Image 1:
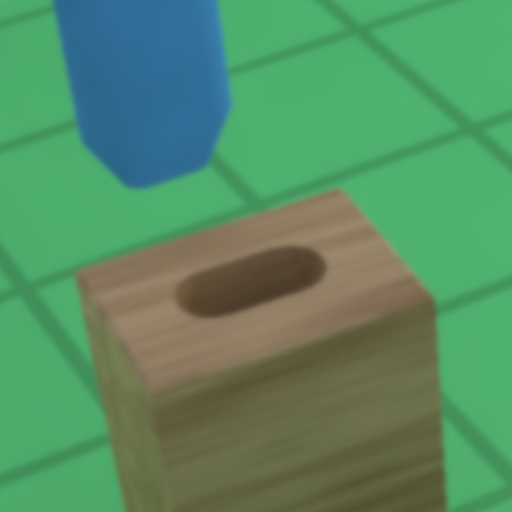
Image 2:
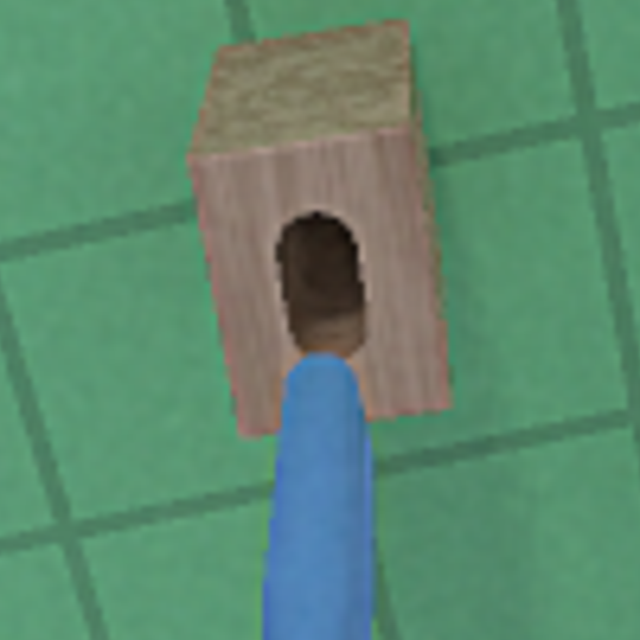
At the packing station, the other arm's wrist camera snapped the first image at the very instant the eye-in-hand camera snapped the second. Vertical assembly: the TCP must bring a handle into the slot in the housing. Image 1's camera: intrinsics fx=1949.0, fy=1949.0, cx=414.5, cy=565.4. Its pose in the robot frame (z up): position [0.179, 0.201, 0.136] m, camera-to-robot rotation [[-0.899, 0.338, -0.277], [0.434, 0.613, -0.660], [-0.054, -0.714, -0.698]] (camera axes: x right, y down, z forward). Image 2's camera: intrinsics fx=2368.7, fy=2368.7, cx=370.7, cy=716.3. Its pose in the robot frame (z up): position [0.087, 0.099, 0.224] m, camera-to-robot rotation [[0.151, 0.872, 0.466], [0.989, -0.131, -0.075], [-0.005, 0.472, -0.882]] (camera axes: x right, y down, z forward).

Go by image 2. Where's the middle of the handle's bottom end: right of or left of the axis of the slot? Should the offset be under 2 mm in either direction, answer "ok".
ok

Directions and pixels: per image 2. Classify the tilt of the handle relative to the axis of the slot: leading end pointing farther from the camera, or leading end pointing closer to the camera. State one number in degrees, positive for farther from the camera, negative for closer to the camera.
0

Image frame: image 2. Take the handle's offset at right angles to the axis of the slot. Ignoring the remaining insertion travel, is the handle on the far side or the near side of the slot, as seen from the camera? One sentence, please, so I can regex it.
It is on the far side.

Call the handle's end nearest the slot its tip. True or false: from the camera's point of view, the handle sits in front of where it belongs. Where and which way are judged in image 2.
False

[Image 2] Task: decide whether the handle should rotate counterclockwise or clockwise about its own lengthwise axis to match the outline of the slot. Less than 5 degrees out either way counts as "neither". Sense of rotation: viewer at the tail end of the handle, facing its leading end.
neither
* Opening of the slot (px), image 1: (250, 281)
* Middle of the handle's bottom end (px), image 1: (164, 169)
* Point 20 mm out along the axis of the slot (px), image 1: (217, 40)
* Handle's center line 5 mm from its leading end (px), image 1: (154, 106)
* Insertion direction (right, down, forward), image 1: [0.05, 0.71, 0.70]
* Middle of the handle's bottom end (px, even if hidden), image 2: (330, 406)
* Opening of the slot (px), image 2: (322, 288)
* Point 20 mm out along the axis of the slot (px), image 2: (316, 379)
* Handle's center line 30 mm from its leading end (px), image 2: (321, 579)
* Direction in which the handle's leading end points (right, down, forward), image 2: [0.00, -0.47, 0.88]
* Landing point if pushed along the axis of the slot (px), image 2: (333, 353)
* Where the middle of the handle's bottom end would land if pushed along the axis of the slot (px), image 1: (186, 301)
